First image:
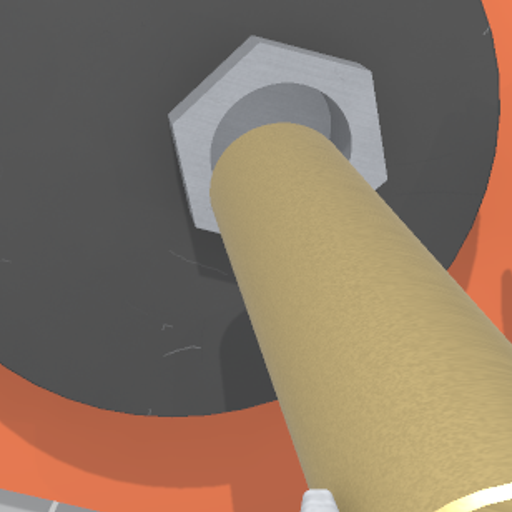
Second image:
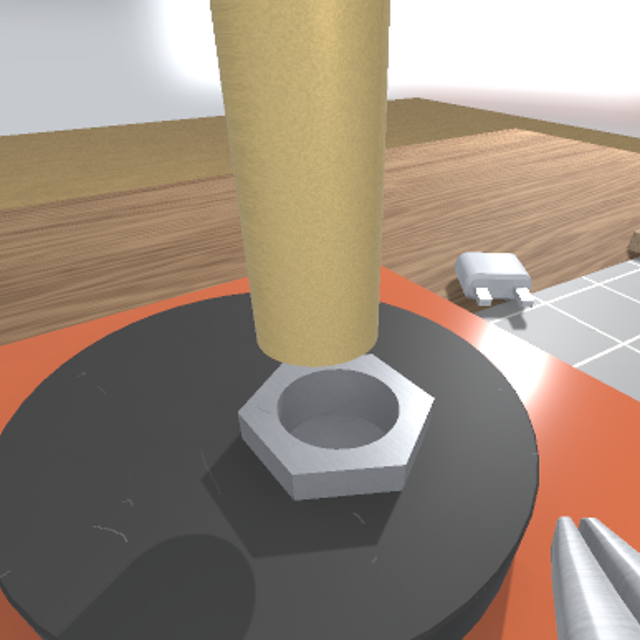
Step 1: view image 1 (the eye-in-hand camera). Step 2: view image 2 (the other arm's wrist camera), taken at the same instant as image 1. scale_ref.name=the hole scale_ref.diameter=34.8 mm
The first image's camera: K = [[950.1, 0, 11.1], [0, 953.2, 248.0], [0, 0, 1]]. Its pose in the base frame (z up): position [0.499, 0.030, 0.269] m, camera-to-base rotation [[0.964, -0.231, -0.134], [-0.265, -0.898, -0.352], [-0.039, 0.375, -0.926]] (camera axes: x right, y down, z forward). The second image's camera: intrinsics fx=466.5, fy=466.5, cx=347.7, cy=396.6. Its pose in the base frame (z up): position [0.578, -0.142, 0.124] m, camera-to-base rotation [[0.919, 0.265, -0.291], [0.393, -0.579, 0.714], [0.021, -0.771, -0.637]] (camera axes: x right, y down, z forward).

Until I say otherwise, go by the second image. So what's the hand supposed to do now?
Swing the held item's back end 2.4° nearer to the camera, pivoting on its tip. Shift the held item 5 mm to the right and 2 mm nearer to the camera. Then slide it straight in.
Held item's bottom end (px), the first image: (278,189)
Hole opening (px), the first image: (280,152)
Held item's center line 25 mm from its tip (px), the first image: (299,226)
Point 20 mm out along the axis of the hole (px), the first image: (300,176)
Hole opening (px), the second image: (338,405)
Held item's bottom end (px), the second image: (317,333)
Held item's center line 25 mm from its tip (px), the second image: (312,235)
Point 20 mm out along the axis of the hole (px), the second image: (338,346)
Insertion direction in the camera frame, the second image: [-0.02, 0.77, 0.64]
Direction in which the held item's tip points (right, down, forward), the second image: [0.00, 0.80, 0.60]
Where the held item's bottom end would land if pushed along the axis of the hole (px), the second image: (319,401)
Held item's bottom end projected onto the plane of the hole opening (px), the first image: (258,160)
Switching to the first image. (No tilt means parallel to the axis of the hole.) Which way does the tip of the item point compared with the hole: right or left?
Right
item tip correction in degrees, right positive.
-2.6
